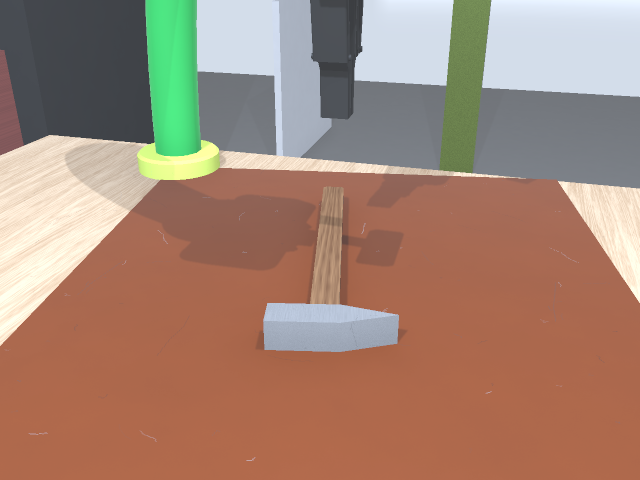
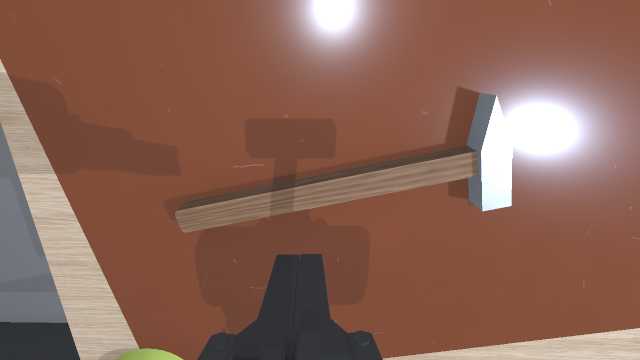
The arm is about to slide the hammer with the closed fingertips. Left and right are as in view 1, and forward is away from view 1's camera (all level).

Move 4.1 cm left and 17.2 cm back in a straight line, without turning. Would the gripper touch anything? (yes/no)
no
